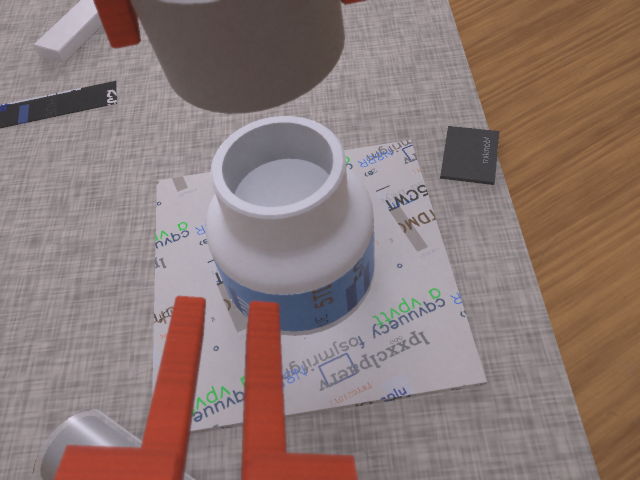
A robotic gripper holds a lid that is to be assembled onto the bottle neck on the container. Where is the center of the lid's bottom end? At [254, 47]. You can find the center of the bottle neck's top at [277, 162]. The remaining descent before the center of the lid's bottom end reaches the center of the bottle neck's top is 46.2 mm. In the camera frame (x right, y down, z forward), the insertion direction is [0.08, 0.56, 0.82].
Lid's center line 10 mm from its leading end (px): [244, 15]
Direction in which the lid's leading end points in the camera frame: [0.14, 0.54, 0.83]
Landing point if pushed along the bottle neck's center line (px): [278, 165]
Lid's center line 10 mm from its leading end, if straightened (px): [247, 14]
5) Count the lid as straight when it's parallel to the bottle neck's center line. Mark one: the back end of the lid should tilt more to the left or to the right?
right
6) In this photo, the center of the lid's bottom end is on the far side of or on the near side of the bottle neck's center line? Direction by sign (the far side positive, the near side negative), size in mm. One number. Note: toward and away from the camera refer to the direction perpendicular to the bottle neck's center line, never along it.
-1
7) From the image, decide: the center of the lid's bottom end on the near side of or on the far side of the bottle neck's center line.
Near side
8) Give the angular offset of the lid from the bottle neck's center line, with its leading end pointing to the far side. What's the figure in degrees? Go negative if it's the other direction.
1
